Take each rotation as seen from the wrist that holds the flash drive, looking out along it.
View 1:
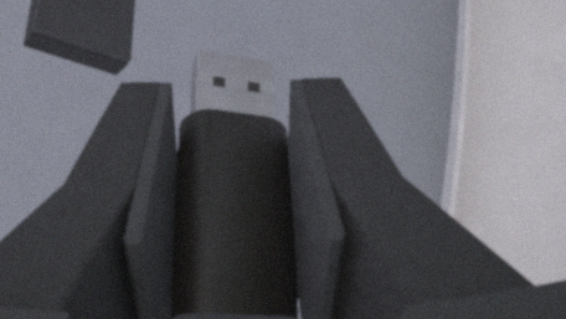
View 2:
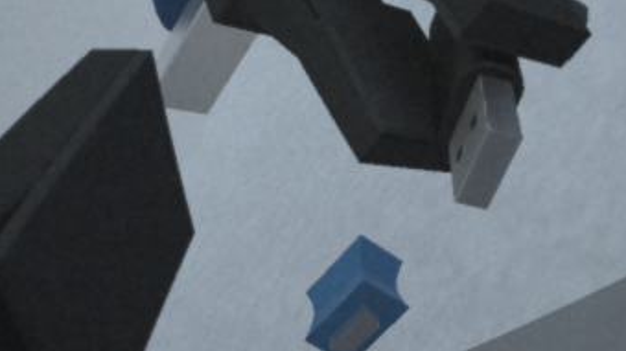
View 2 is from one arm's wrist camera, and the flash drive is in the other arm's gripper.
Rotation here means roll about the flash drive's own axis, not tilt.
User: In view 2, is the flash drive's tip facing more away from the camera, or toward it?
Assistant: Toward

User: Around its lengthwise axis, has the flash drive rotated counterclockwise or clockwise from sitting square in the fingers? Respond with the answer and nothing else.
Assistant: Clockwise
